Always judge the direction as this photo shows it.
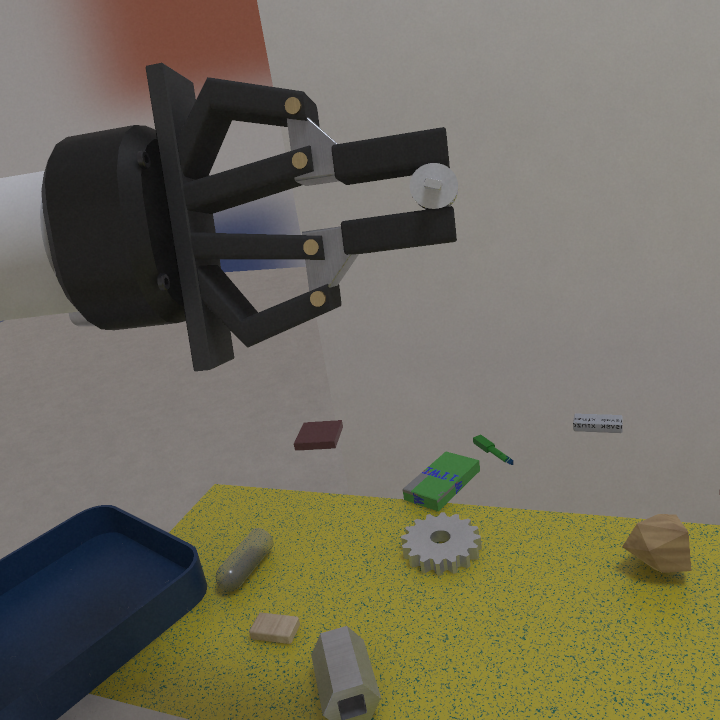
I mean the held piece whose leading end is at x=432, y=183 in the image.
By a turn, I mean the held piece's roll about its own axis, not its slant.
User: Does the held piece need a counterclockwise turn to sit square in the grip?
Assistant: yes
